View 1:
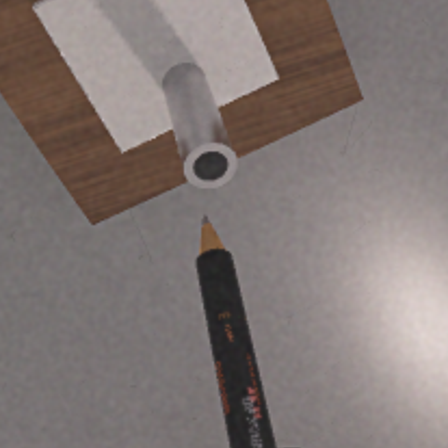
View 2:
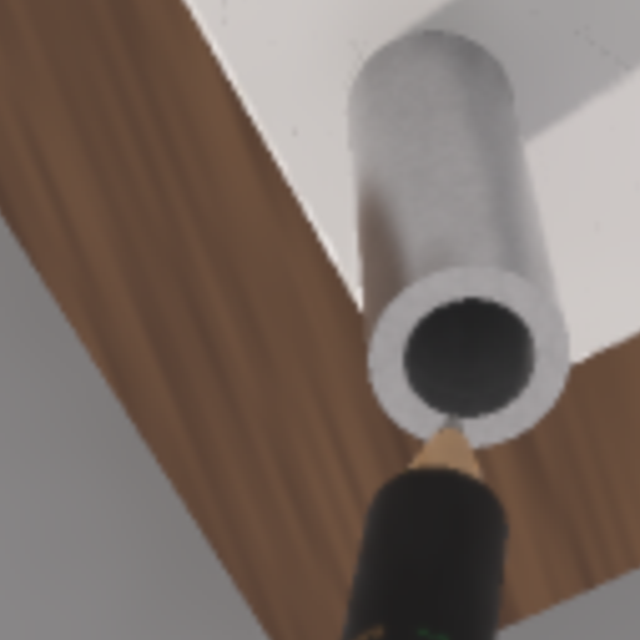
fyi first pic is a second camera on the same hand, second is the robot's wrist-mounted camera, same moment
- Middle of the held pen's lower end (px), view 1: [204, 216]
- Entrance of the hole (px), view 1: [210, 166]
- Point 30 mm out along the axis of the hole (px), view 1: [233, 240]
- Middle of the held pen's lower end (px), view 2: [453, 421]
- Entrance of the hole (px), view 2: [469, 358]
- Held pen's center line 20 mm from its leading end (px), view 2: [428, 579]
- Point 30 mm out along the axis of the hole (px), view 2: [504, 579]
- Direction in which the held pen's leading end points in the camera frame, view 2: [0.14, -0.53, 0.84]
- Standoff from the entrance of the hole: 17.6 mm
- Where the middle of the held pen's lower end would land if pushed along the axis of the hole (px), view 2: [436, 302]
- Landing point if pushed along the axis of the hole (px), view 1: [193, 174]
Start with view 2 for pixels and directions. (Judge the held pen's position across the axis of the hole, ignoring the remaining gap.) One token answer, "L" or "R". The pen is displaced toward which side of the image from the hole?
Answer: L
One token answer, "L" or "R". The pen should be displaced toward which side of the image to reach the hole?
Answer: R
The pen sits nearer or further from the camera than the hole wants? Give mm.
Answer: Nearer, 4.7 mm.
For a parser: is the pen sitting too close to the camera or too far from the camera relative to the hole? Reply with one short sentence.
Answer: It is too close to the camera.
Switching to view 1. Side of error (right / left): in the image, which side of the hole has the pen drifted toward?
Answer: Left
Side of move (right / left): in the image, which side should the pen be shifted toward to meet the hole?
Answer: Right
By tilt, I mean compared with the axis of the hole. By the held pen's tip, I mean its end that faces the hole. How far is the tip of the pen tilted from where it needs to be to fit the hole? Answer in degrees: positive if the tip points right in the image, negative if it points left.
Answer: +2.7°
